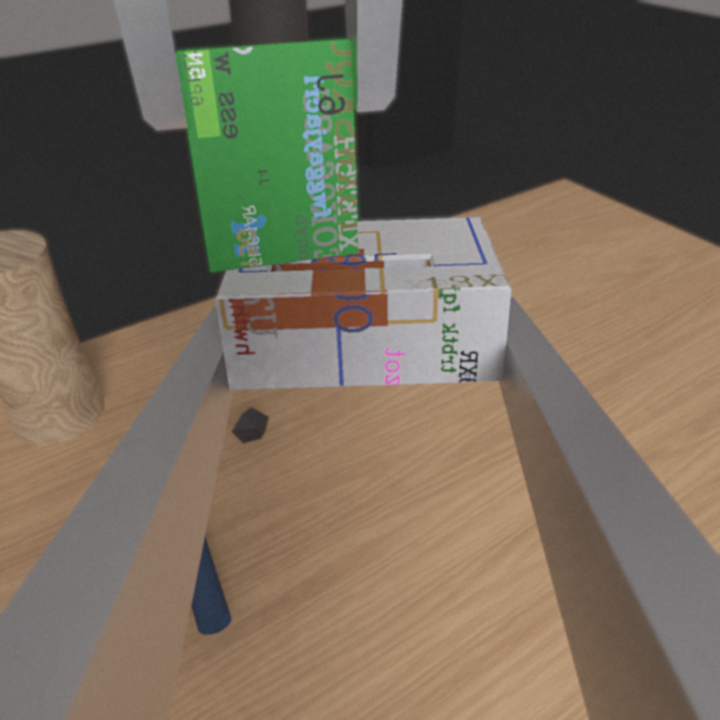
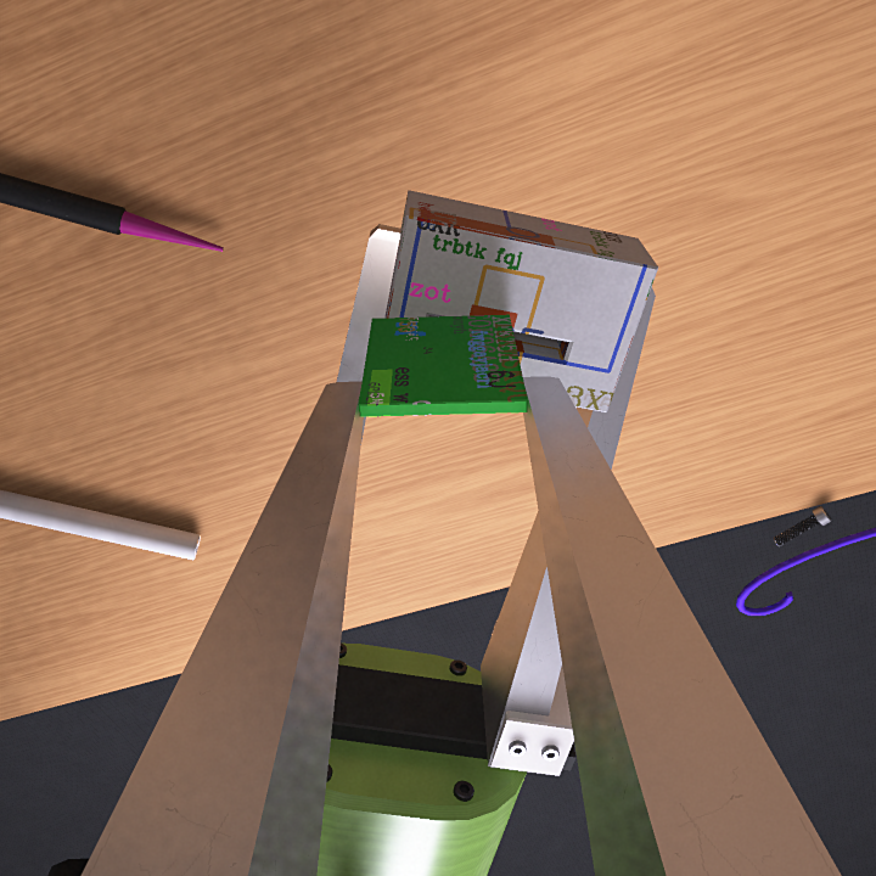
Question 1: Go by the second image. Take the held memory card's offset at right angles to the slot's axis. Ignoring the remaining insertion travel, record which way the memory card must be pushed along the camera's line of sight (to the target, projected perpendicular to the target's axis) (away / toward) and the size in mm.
Away, 4.5 mm
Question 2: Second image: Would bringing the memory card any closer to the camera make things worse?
Yes
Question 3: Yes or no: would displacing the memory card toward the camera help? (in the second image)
No
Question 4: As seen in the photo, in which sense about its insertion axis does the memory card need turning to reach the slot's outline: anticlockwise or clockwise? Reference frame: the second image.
clockwise
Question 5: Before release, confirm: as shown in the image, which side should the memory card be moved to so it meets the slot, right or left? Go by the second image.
Right
